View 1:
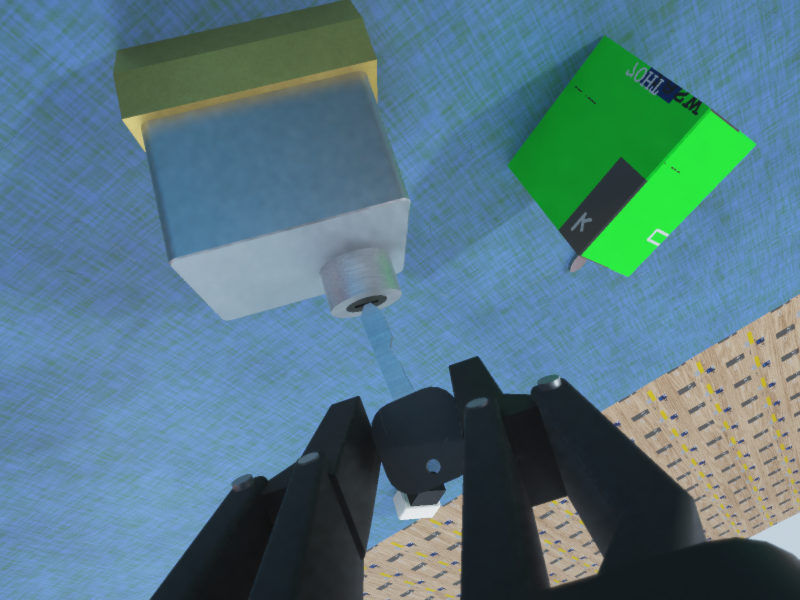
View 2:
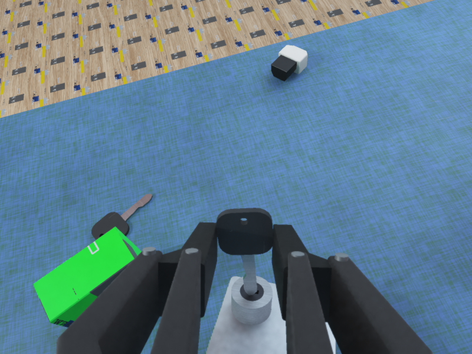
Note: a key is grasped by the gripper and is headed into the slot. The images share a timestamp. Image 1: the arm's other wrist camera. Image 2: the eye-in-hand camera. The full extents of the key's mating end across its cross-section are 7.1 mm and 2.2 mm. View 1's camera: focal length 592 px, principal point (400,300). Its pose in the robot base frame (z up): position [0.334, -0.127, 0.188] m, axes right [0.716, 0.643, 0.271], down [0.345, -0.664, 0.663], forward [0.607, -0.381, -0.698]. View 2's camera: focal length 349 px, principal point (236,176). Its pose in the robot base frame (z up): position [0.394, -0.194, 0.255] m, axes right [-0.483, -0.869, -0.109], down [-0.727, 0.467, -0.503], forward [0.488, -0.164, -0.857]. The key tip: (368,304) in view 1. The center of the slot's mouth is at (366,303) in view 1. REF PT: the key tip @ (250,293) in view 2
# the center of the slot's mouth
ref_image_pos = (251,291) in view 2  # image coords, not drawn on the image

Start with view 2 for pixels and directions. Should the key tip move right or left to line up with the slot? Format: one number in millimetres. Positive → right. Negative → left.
1
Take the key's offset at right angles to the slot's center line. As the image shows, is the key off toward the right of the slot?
No
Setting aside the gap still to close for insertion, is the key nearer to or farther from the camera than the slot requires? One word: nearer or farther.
nearer
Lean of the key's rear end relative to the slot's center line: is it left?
yes
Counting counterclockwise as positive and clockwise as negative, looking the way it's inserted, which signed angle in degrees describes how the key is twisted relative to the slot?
12°
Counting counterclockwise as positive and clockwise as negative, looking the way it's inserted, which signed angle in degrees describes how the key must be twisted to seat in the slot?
-12°
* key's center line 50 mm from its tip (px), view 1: (432,463)
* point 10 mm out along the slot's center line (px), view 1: (375,334)
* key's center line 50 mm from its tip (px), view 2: (243,220)
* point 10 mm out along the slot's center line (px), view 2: (252,278)
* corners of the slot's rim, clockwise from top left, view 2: (245,288), (259,290), (258,294), (244,291)
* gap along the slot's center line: 1 mm
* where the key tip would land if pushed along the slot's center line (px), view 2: (250,295)
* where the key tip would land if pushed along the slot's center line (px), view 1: (367,301)
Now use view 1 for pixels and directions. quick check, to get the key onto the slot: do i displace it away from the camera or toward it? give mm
away from the camera, 3 mm
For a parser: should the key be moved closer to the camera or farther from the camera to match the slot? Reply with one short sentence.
It should be moved farther from the camera.
